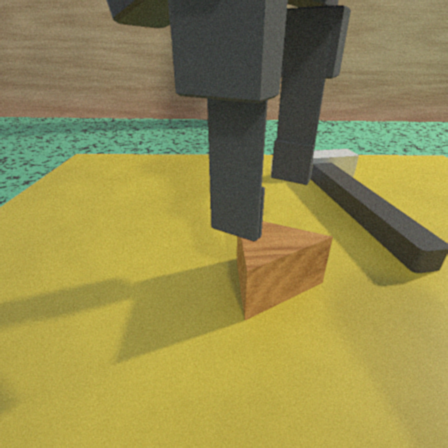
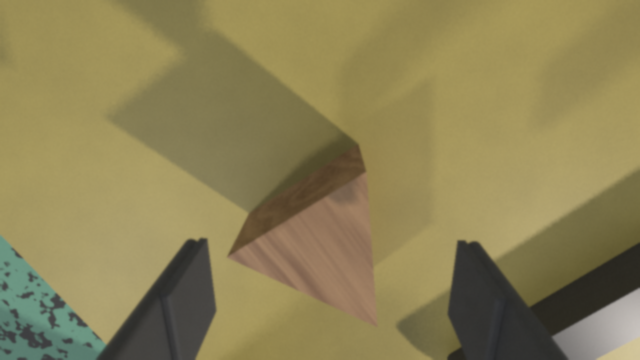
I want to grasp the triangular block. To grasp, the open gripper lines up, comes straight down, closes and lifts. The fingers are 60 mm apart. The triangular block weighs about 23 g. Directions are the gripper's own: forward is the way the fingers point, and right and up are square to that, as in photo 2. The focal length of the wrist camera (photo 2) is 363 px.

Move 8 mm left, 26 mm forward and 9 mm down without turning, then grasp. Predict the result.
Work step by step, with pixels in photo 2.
Open fingertips: [215, 252] and [398, 254]
Their height above the table: 25 mm
Way in: clear.
The fingers overlap it by 7 mm from their tips.
Width at the pads: 45 mm
Once gripped, the pads press on it head-on.
Weight: about 23 g
Center of mass: [324, 231], 5 mm horizontally from the middle of where it's gripped
The pads can hold that.
Answer: It's held firmly, and lifts cleanly.
